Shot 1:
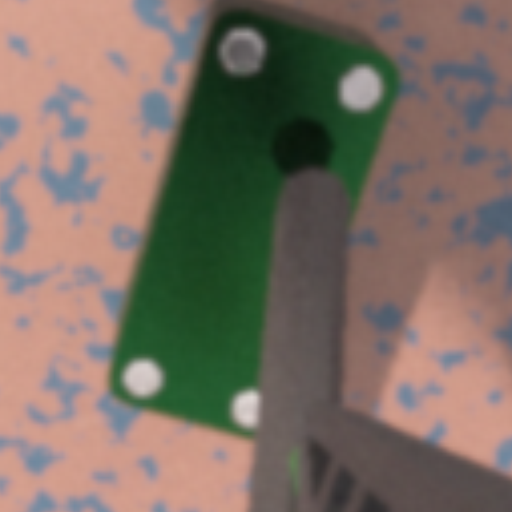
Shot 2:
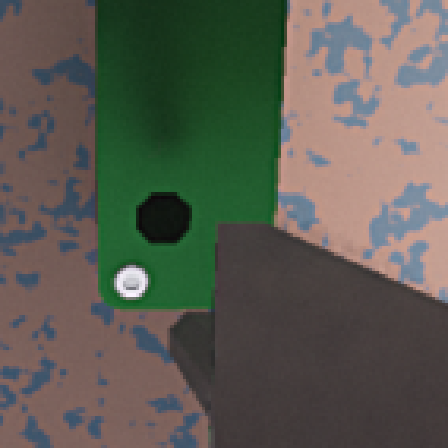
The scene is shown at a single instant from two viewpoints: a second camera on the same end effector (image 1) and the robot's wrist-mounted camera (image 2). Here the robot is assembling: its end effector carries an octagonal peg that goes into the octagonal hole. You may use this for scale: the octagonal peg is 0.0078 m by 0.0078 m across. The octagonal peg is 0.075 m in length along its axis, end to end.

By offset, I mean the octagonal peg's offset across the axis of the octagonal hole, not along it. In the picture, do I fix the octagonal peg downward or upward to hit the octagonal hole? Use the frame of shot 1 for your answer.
Fix it downward in the picture.

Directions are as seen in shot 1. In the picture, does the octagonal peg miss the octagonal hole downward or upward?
It misses upward in the picture.

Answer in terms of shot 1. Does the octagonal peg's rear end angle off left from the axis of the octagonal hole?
yes

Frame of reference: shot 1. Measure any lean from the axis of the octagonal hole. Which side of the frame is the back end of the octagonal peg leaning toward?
Left

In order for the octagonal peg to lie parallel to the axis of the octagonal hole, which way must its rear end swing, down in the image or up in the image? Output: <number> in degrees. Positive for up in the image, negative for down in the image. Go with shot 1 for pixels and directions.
19

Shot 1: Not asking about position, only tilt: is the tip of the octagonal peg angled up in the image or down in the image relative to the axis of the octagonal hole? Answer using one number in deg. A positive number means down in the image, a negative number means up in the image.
-19

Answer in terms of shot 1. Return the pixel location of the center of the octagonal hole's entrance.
(302, 149)

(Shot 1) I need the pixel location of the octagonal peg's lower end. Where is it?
(314, 200)

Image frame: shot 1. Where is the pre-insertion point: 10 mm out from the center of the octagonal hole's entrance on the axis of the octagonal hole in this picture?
(307, 162)

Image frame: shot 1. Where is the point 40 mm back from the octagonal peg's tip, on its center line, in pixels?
(298, 422)

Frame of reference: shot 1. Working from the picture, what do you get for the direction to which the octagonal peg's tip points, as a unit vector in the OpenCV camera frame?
[0.11, -0.71, 0.69]

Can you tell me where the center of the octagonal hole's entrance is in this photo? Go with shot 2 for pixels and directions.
(163, 218)

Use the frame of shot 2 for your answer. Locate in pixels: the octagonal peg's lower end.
(198, 340)

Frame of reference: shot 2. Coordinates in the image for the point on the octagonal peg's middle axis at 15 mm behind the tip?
(207, 351)

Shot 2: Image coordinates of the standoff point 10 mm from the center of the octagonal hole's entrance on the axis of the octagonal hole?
(167, 241)

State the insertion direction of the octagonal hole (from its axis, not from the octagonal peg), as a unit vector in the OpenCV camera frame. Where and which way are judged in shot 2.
[-0.02, -0.45, 0.89]

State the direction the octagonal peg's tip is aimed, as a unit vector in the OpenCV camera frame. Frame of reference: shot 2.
[-0.02, -0.11, 0.99]

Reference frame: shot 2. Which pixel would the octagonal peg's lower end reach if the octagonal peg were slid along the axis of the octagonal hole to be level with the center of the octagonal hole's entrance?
(177, 226)

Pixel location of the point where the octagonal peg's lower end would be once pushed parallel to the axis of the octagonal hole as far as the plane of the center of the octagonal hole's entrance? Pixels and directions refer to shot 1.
(291, 136)
